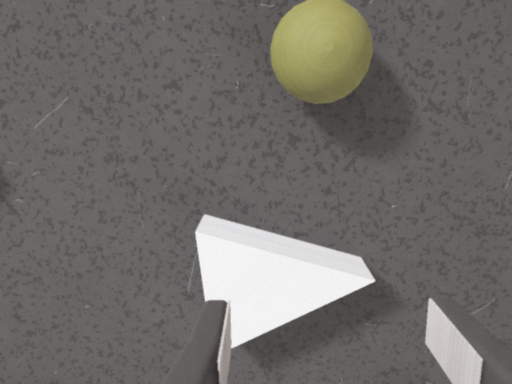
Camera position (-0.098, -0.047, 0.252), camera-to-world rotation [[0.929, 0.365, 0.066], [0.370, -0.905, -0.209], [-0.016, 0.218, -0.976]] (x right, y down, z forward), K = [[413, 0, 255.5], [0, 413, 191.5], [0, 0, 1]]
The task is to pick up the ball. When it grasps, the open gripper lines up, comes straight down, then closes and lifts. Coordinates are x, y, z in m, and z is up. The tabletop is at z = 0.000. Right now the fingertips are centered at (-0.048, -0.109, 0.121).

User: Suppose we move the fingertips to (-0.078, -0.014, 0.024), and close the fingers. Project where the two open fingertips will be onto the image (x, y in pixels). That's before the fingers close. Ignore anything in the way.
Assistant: (256, 53) and (386, 51)

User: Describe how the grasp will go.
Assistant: It's held firmly, and lifts cleanly.

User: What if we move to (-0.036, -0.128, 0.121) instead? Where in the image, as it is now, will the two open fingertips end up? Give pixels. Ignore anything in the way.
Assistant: (243, 378) and (432, 377)

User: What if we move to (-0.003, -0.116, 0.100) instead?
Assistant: (331, 349) and (499, 348)

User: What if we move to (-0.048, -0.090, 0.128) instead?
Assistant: (249, 286) and (461, 284)
